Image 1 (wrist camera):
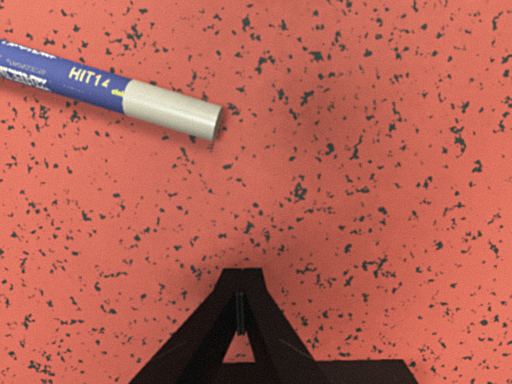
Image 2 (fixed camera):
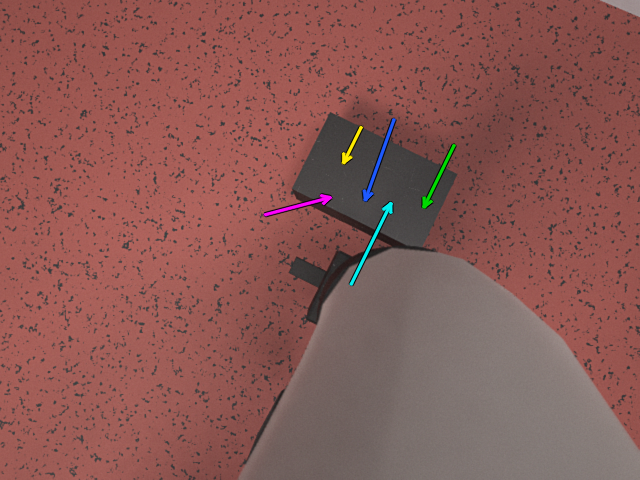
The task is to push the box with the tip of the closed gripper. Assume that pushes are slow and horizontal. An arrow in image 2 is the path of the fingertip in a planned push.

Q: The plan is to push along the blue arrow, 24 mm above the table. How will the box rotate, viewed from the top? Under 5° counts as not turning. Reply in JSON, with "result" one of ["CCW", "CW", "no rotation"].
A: {"result": "no rotation"}
